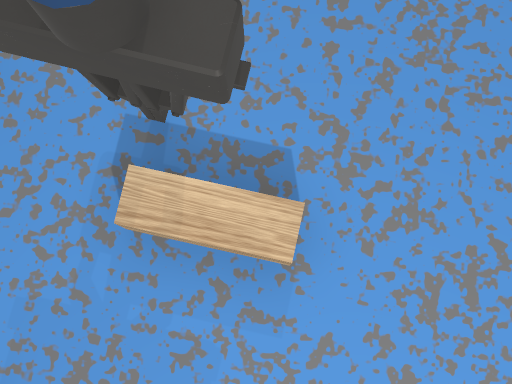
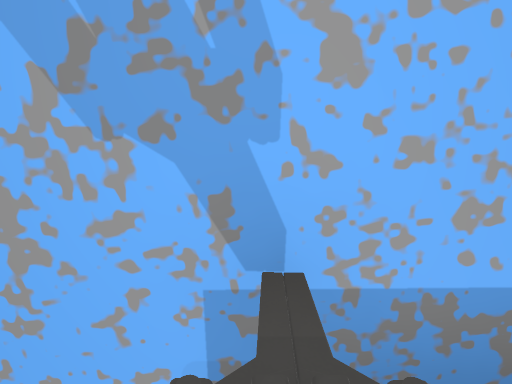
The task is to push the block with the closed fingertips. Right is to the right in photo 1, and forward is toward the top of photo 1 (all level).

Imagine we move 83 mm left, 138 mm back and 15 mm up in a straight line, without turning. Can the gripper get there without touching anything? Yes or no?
No
